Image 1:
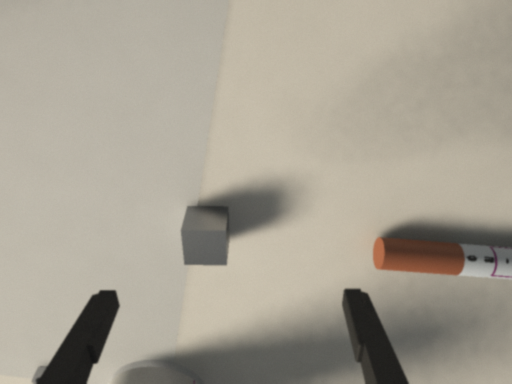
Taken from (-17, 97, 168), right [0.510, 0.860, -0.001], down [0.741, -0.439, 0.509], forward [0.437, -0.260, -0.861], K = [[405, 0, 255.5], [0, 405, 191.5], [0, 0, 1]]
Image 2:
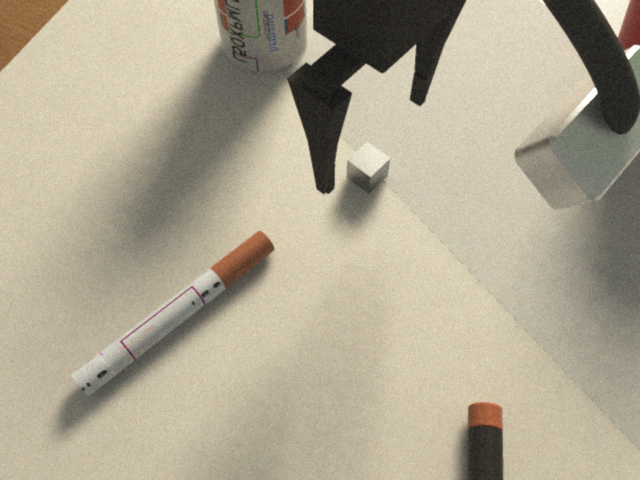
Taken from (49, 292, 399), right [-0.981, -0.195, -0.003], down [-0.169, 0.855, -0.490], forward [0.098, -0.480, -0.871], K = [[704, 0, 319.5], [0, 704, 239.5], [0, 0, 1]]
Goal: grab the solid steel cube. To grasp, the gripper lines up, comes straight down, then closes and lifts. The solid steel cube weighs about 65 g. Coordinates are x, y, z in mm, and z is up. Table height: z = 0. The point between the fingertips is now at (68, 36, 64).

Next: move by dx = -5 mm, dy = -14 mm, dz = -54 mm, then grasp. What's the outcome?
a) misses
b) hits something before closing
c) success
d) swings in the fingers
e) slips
c

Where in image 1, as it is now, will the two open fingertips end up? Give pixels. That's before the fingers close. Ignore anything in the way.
(122, 216) and (289, 215)
